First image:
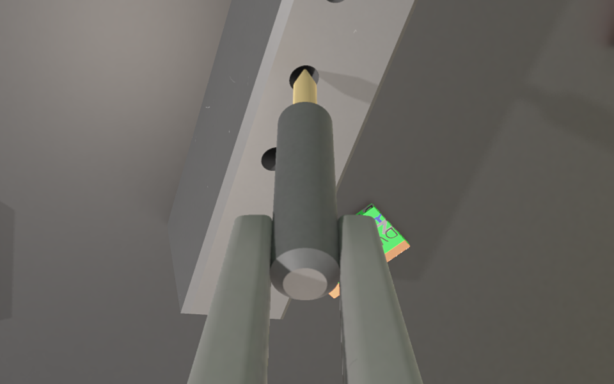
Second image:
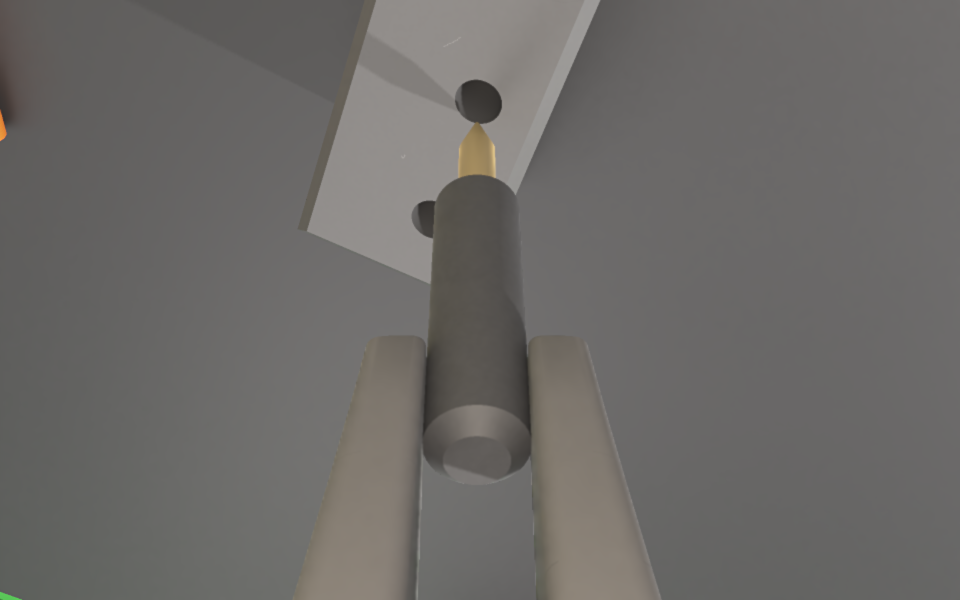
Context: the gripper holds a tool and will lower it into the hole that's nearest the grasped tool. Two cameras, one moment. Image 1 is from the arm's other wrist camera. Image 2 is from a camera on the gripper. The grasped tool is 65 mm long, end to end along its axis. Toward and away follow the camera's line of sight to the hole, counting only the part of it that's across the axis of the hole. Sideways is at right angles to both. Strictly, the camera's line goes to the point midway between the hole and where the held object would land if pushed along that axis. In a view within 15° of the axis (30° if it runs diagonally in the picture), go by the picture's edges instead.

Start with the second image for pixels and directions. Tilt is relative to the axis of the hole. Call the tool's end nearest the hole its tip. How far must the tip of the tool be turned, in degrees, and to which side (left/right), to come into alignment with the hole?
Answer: 12.7 degrees, right
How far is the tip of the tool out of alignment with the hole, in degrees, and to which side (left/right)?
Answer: 12.7 degrees, left
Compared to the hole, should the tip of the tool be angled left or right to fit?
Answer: Right.
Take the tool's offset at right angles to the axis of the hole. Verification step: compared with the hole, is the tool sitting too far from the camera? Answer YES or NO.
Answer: YES
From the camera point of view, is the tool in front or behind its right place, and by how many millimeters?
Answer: Behind, 2.4 mm
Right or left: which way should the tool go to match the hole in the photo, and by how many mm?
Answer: Left, 1.2 mm
